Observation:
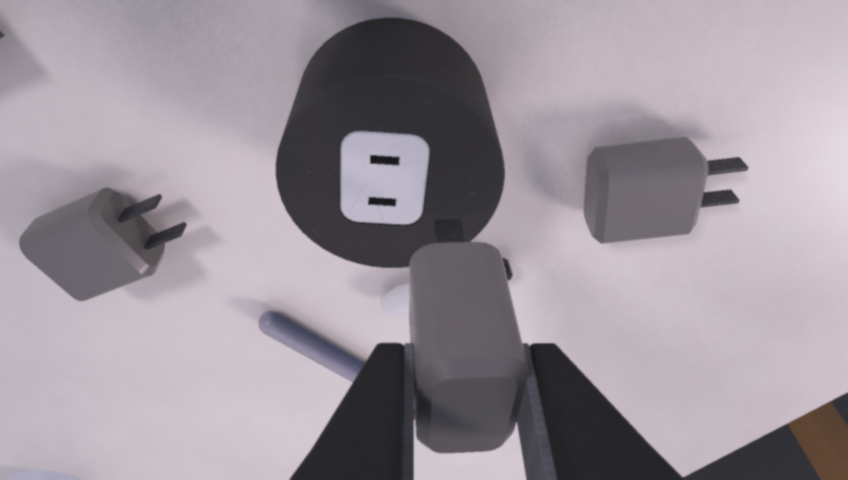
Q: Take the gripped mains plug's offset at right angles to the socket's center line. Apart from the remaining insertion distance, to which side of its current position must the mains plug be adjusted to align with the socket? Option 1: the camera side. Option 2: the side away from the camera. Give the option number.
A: 1

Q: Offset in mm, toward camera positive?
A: -7.9 mm

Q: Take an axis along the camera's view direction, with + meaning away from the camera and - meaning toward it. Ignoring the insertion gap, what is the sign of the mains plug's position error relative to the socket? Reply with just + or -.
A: +

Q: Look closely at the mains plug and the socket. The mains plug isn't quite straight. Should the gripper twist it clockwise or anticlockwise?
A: clockwise

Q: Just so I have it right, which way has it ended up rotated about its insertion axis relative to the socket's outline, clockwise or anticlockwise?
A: Anticlockwise

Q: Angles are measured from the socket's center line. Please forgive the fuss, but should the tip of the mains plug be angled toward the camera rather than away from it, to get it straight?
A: No

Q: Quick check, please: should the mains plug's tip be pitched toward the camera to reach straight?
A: No

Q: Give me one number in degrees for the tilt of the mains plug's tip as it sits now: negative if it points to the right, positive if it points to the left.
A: +2°

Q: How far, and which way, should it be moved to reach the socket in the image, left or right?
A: 15.3 mm left
